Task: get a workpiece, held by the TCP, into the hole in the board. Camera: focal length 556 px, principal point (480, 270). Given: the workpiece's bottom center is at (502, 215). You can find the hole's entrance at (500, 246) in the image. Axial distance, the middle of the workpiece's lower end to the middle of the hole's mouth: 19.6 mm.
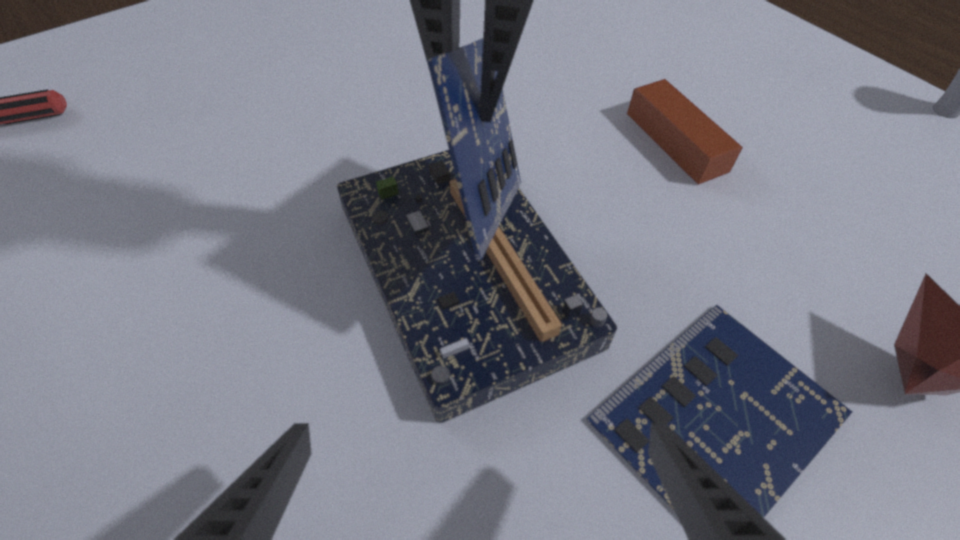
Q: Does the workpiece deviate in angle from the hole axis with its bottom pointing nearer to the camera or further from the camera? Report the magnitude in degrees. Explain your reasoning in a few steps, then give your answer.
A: If it were straight, the workpiece would be seen about 42° from end-on
It's seen about 71° from end-on
Its top leans 71 - 42 = 29° further from the camera, so its bottom points nearer to the camera
=> 29 deg nearer

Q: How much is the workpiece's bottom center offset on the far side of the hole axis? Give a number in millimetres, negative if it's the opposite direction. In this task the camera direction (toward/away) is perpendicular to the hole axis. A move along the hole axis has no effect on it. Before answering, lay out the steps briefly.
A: Bottom at (502, 215), hole at (500, 246)
Gap along the axis ≈ 19.6 mm
Pushed straight in, it lands at (500, 246)
Its miss has a component of 0.4 px nearer to the camera
Scale that way ≈ 1.84 px/mm
Offset = 0.4 / 1.84 = 0.2 mm
=> -0.2

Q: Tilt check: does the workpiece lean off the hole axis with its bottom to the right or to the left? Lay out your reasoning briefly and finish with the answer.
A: Bottom at (502, 215)
50 mm back along its center line: (474, 86)
If it were straight, that would be at (510, 111)
The difference has a component of 39.6 px to the left
At about 2.93 px/mm, that's 39.6 / 2.93 = 13.5 mm
Its top leans asin(13.5 / 50) = 16° that way, so its bottom points to the right
=> Right

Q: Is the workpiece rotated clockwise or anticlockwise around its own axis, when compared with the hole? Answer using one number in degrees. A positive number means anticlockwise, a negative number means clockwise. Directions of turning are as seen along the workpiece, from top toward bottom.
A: -36
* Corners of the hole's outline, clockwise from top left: (459, 185), (463, 183), (549, 319), (544, 321)
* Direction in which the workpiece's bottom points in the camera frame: [0.22, 0.89, 0.40]
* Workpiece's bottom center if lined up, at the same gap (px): (502, 215)
